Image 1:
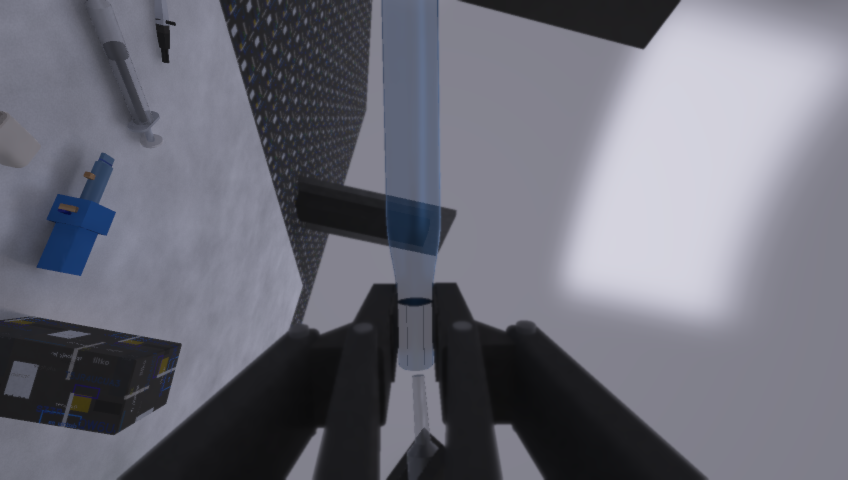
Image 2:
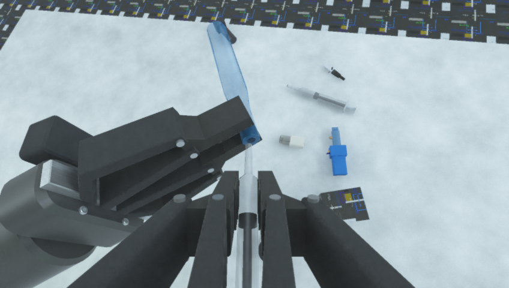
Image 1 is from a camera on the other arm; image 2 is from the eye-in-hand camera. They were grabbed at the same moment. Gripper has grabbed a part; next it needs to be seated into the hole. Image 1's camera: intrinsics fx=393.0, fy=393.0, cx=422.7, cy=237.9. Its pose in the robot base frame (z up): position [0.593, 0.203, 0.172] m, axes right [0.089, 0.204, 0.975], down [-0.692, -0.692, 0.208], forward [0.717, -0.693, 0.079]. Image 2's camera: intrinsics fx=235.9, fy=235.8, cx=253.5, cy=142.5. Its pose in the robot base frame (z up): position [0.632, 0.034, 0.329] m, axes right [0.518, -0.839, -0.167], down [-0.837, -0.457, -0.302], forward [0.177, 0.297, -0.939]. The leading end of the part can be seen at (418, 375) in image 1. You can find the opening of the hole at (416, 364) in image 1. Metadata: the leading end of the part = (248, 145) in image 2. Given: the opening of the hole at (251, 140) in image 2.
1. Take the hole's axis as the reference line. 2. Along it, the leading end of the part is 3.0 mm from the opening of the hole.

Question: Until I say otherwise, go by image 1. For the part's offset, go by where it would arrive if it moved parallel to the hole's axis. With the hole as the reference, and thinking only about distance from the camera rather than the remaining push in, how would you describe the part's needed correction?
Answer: Further from the camera
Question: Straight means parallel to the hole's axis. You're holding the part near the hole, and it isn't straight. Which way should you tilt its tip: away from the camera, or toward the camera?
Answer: toward
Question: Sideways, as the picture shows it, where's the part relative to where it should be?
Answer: Too far right
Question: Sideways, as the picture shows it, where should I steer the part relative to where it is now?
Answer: Further left
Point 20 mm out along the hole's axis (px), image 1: (416, 421)
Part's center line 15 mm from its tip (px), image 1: (421, 423)
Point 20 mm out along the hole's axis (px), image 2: (259, 167)
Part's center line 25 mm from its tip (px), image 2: (248, 181)
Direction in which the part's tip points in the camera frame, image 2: [0.00, -0.83, 0.55]
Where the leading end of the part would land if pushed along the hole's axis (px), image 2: (247, 141)
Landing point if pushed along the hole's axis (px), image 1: (418, 366)
